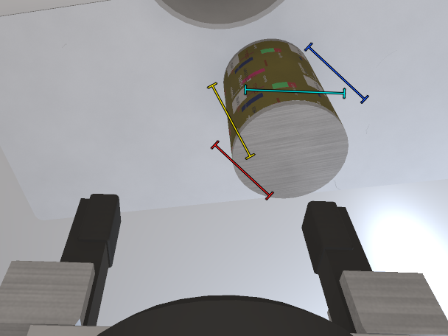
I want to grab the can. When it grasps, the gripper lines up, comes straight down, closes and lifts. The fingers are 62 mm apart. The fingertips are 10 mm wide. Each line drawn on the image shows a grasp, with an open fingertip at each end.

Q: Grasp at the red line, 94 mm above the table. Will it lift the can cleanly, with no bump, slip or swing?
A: No.
